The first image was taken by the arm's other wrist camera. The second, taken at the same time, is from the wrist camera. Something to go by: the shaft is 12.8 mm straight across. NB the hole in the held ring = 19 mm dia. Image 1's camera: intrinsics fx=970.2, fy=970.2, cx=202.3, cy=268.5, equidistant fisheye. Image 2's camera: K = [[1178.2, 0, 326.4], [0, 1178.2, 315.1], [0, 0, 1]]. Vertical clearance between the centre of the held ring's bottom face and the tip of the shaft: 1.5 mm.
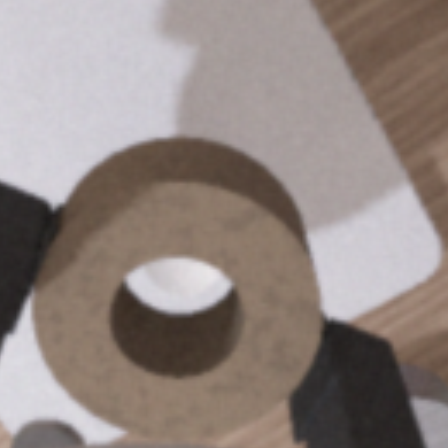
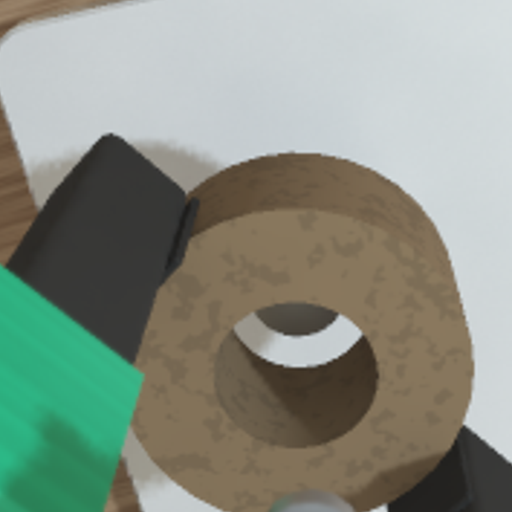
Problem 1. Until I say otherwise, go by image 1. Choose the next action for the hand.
It's lined up and straight, so slide it straight on.
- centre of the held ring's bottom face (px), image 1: [179, 259]
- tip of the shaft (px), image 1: [183, 259]
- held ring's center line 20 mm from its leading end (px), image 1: [176, 318]
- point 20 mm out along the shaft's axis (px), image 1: [180, 317]
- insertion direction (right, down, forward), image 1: [0.00, -0.42, 0.91]
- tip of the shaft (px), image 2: [297, 292]
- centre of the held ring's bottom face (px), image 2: [299, 302]
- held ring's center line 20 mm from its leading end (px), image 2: [295, 374]
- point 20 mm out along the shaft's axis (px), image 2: [293, 362]
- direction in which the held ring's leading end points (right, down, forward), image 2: [0.00, -0.42, 0.91]
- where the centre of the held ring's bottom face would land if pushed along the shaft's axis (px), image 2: [299, 298]
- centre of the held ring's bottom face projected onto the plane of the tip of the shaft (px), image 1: [180, 255]

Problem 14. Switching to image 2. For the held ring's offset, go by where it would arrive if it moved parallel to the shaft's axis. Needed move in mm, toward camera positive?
0.8 mm

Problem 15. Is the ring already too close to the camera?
No
